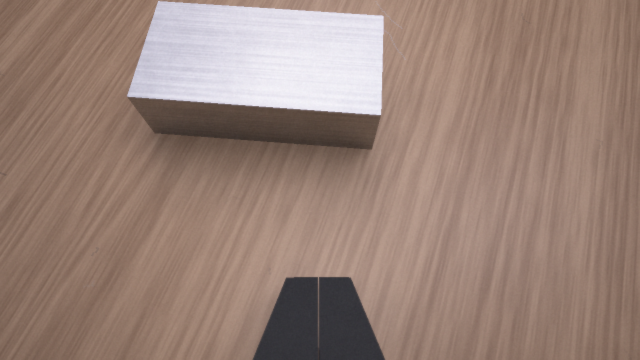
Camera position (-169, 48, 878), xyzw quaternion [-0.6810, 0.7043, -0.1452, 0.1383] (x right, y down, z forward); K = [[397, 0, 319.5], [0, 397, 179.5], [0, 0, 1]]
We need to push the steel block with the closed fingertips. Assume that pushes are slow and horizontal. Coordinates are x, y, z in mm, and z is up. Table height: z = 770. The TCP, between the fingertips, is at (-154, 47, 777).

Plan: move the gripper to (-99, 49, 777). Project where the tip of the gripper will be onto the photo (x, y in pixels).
(305, 99)

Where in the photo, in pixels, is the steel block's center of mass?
(266, 76)

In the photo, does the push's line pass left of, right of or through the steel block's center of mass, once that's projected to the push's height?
Right of it

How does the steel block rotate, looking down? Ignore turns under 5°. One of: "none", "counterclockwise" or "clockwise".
counterclockwise
